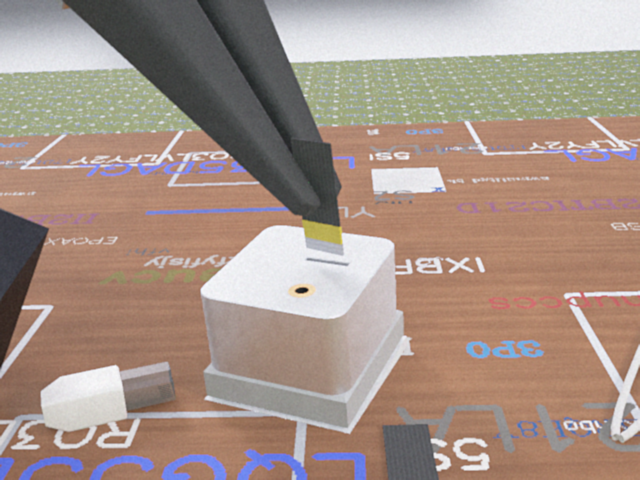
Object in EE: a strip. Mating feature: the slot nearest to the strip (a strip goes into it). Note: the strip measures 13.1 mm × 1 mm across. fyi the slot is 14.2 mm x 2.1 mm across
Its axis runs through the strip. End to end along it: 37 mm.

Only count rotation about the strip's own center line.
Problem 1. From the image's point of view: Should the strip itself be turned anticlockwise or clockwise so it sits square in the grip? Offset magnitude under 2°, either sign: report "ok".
clockwise
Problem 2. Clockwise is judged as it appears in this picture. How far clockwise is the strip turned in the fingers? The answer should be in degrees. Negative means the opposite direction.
-15
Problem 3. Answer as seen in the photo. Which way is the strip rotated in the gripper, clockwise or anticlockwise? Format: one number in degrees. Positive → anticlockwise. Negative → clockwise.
+15
